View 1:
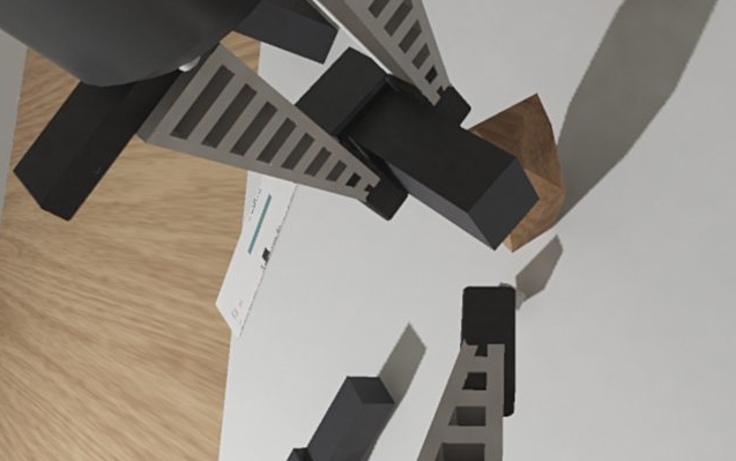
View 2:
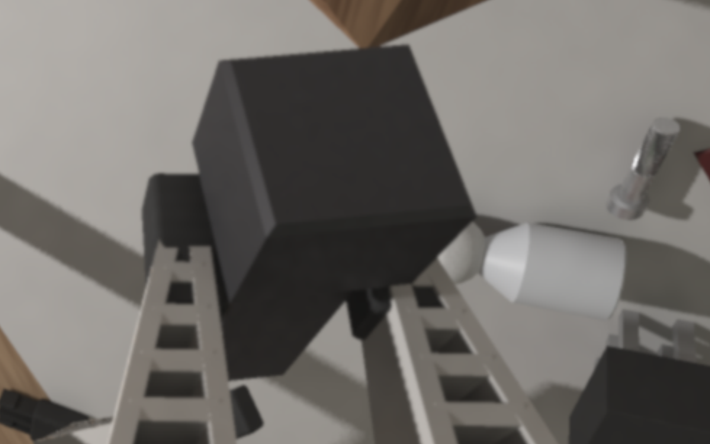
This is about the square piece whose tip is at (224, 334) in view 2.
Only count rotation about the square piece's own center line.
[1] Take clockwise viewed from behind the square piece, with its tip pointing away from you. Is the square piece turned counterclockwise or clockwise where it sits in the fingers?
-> counterclockwise

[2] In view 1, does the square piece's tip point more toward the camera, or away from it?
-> toward

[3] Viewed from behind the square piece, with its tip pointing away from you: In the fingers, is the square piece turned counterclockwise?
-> yes

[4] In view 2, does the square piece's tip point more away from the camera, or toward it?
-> away
